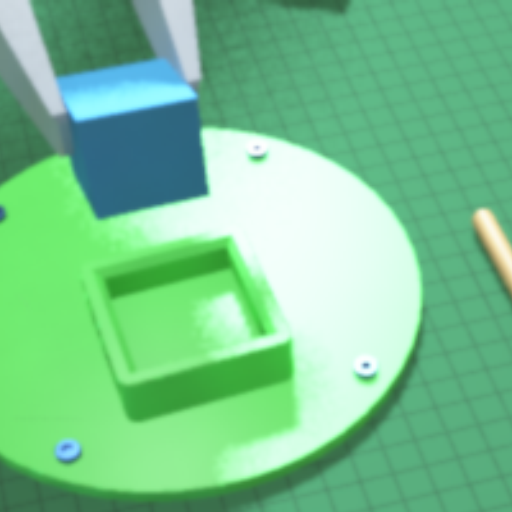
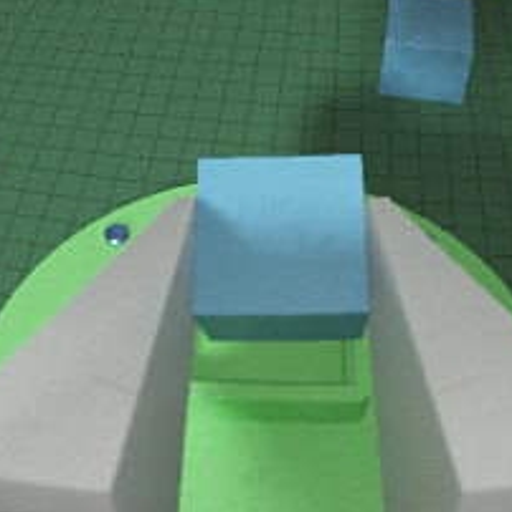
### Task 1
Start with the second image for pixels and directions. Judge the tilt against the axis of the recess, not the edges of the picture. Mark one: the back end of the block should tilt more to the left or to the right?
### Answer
right
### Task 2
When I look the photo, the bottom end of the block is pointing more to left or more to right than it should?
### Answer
right
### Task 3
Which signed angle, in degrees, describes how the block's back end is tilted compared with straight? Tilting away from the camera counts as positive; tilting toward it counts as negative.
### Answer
-15°
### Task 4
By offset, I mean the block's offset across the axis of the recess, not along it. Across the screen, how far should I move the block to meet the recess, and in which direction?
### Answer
3.7 mm to the left
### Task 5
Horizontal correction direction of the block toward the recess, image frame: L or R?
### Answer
L
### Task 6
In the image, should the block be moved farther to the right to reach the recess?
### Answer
No
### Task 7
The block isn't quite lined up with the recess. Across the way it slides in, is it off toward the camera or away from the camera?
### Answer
toward
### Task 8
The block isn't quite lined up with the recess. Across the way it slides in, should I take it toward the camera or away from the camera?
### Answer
away
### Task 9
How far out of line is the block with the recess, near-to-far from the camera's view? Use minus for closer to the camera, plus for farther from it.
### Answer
-8.4 mm
